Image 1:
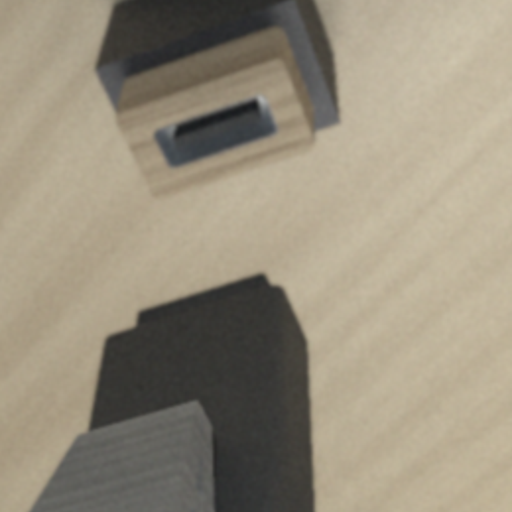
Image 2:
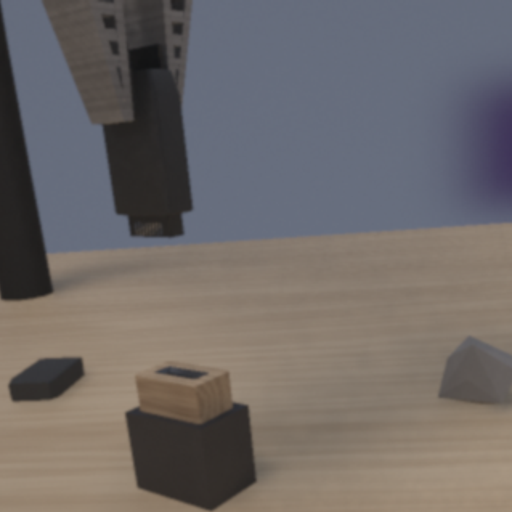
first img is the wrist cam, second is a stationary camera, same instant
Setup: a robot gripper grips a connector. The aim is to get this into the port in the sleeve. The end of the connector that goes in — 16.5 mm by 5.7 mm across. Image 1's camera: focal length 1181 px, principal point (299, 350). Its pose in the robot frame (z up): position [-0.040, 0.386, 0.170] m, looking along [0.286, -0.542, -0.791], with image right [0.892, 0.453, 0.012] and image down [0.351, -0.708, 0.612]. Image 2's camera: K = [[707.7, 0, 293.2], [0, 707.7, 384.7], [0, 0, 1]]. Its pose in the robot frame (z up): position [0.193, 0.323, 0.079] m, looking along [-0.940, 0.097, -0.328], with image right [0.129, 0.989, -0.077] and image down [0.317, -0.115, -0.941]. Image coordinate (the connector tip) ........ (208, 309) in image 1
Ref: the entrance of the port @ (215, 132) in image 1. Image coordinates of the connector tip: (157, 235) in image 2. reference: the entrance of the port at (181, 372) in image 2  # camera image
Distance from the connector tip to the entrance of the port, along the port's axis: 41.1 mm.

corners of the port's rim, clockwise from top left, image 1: (153, 132), (262, 95), (278, 132), (170, 168)
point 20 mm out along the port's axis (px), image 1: (209, 203)
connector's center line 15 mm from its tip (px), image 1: (203, 389)
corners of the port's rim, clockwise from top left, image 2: (154, 372), (168, 366), (209, 373), (194, 379)
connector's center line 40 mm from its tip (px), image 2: (136, 80)
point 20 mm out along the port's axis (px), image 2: (172, 307)
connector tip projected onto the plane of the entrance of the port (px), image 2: (176, 374)
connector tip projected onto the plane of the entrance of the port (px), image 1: (222, 145)
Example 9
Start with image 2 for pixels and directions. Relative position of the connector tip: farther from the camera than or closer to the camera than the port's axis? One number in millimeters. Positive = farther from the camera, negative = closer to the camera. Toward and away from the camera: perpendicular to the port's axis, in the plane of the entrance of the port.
-2
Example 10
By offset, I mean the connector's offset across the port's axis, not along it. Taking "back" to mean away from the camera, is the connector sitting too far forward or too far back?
too far forward
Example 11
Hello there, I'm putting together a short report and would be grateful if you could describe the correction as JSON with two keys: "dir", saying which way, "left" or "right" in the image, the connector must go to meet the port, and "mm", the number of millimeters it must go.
{"dir": "right", "mm": 2}
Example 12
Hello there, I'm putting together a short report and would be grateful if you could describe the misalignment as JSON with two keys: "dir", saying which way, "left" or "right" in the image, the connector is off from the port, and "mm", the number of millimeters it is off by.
{"dir": "left", "mm": 2}
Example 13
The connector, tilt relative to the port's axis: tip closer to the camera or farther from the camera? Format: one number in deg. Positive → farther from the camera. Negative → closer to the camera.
0
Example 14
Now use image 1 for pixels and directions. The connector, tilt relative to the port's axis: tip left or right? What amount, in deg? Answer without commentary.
0°
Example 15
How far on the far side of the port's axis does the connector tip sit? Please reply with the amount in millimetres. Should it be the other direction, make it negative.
2
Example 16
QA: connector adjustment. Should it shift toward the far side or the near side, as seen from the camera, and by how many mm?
Near side, 2 mm
